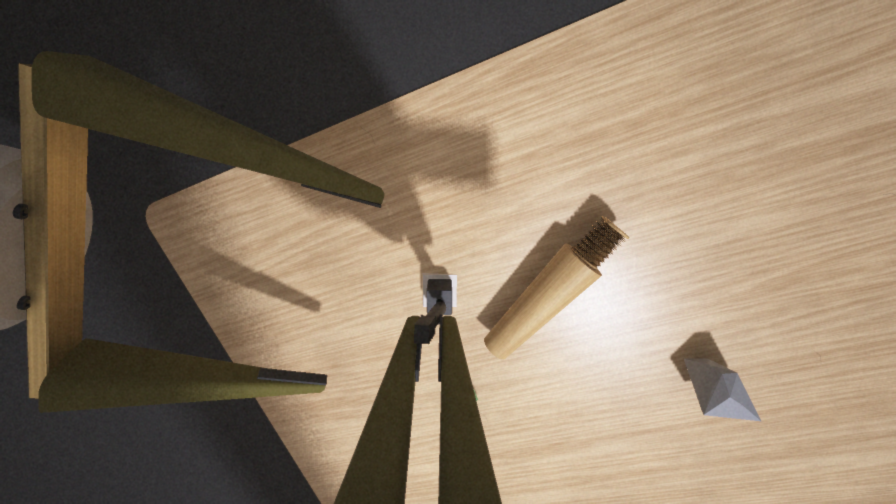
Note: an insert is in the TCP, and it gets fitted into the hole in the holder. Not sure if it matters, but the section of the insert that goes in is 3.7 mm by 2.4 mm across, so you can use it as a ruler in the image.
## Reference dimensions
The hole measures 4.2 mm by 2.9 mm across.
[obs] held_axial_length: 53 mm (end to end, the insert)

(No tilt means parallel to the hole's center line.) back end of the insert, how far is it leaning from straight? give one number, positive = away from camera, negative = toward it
-16°

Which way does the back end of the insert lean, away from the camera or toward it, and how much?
Toward the camera, 16 degrees.

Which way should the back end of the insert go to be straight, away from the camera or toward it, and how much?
Away from the camera, 16 degrees.

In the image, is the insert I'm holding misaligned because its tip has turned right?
Yes

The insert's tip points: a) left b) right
b

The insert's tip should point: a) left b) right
a

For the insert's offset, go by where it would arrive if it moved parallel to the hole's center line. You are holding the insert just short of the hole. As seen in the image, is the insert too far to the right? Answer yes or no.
Yes

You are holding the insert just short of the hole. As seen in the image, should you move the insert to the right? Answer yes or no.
No

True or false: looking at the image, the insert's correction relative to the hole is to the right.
False
